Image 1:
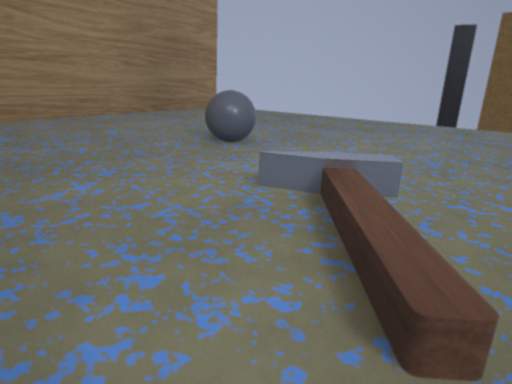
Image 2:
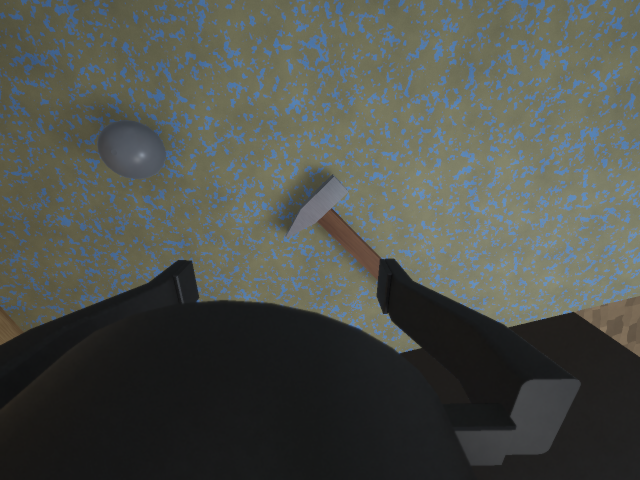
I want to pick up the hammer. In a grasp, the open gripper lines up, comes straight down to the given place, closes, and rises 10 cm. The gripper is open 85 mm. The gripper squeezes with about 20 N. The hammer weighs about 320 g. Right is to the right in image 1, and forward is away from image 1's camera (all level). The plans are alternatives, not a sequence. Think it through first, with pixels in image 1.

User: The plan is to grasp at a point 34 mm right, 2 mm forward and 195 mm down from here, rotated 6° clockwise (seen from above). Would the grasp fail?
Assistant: Open fingertips: [331, 162] and [434, 189]
Their height above the table: 6 mm
Way in: clear.
The fingers overlap it by 17 mm from their tips.
They meet a corner or a slope.
That's too steep for friction to hold.
Answer: Yes.

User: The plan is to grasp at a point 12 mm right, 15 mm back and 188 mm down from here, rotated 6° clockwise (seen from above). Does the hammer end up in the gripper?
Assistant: Open fingertips: [307, 158] and [412, 186]
Their height above the table: 12 mm
Way in: clear.
The fingers overlap it by 10 mm from their tips.
Width at the pads: 33 mm
Once gripped, the pads press on it about 10° from head-on.
Weight: about 320 g
Center of mass: [341, 176], 16 mm horizontally from the middle of where it's gripped
The pads can hold that.
Answer: Yes

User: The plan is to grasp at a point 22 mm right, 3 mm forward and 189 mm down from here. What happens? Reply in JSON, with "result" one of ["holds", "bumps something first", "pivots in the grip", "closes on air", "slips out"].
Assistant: Open fingertips: [313, 155] and [420, 179]
Their height above the table: 12 mm
Way in: clear.
The fingers overlap it by 11 mm from their tips.
They meet a corner or a slope.
That's too steep for friction to hold.
Answer: {"result": "slips out"}

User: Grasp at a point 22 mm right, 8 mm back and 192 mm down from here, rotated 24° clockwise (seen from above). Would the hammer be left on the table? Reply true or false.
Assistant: Open fingertips: [332, 160] and [408, 191]
Their height above the table: 9 mm
Way in: clear.
The fingers overlap it by 14 mm from their tips.
Width at the pads: 26 mm
Once gripped, the pads press on it head-on.
Weight: about 320 g
Center of mass: [341, 176], 27 mm horizontally from the middle of where it's gripped
The pads can hold that.
Answer: false
